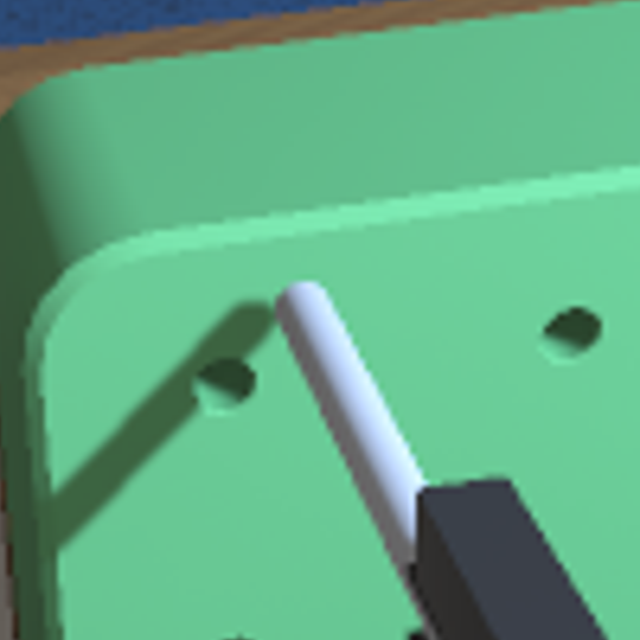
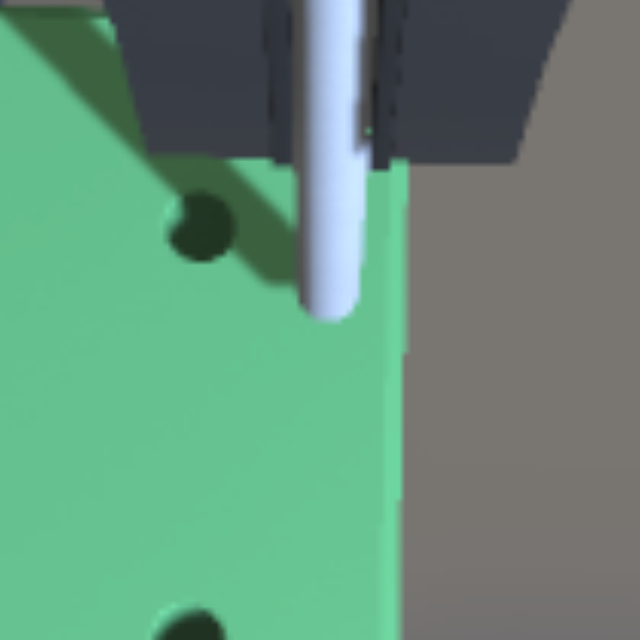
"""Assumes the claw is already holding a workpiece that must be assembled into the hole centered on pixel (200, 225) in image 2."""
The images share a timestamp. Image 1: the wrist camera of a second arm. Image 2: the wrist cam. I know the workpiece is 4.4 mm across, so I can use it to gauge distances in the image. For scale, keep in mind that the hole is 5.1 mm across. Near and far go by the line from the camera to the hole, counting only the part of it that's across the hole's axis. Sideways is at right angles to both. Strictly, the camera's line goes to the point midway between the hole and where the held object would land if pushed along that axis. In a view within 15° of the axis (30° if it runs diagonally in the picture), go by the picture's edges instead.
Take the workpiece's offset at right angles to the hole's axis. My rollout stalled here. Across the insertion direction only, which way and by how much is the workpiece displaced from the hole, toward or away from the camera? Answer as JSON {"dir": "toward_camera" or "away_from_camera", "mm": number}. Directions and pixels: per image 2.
{"dir": "toward_camera", "mm": 6.3}
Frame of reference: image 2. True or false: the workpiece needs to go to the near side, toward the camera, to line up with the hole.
False
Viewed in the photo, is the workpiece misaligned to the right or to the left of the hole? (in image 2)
Right
